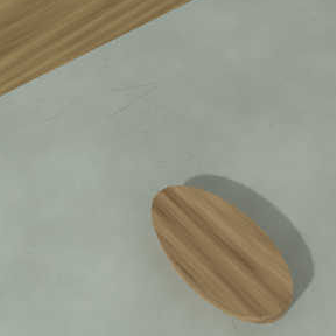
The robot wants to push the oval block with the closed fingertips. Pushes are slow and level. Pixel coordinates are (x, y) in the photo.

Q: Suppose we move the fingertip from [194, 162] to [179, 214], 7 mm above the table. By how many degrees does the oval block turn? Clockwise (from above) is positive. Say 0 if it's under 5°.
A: -24
